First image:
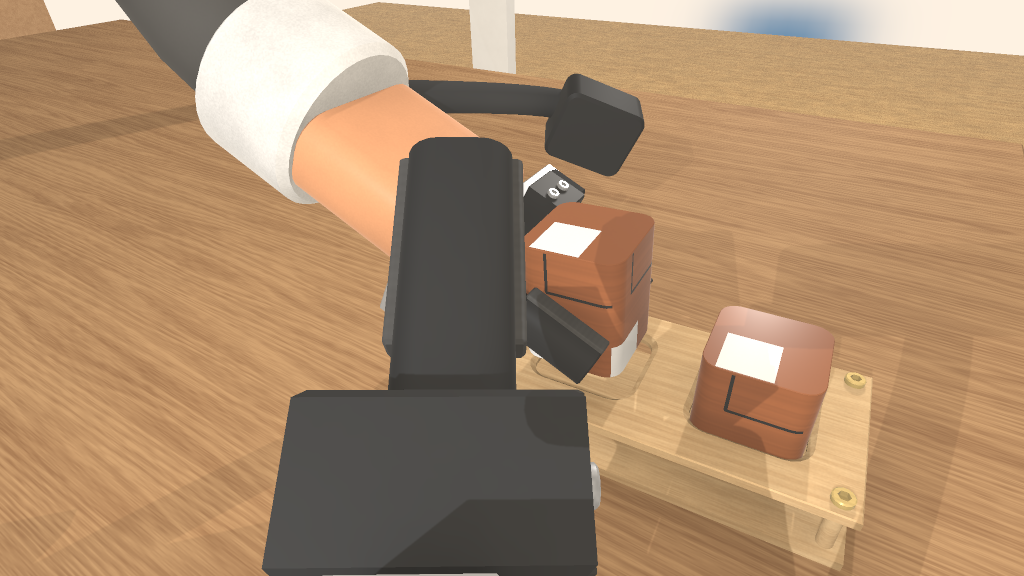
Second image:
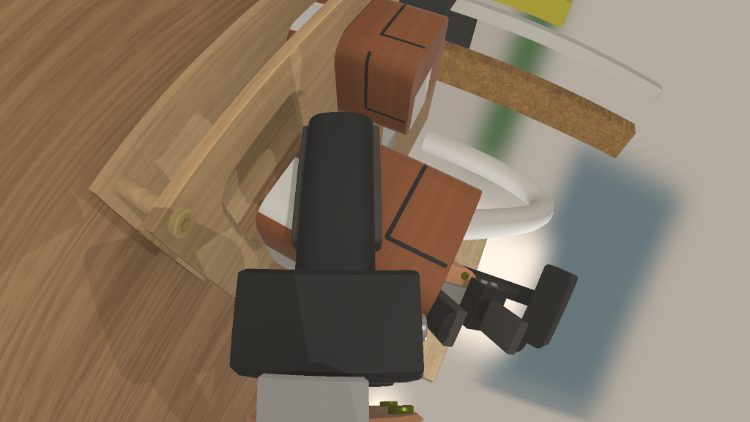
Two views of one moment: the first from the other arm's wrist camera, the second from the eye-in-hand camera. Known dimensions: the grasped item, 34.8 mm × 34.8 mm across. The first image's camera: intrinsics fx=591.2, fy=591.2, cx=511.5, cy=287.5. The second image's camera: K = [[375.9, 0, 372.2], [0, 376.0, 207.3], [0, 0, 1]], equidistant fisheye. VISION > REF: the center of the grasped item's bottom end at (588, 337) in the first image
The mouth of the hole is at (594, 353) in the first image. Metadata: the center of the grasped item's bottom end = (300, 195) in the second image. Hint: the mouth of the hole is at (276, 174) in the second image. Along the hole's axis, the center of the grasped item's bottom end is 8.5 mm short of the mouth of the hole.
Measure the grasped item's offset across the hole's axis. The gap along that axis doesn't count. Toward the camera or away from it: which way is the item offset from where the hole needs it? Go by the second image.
Away

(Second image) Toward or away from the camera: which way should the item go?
Toward the camera

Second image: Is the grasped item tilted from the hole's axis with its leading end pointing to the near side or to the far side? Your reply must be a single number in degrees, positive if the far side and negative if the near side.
0

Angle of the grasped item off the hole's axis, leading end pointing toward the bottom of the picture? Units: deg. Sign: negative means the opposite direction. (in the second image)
-3

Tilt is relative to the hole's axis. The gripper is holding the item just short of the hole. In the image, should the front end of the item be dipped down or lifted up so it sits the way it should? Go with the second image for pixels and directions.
down

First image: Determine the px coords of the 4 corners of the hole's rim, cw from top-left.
(570, 314), (657, 340), (624, 400), (529, 367)

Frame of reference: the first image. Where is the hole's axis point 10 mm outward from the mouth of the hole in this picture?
(596, 332)

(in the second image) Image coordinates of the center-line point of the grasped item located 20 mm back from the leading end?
(363, 227)

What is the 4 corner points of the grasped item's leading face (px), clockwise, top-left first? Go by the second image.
(329, 111), (334, 180), (277, 267), (250, 217)

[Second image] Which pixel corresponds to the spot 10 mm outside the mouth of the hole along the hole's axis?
(307, 188)

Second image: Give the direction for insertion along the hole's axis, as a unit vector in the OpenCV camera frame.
[-0.91, -0.39, 0.17]

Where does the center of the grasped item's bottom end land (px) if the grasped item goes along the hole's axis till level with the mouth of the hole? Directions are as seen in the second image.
(275, 184)

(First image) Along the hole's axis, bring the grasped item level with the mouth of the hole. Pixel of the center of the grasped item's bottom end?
(587, 355)
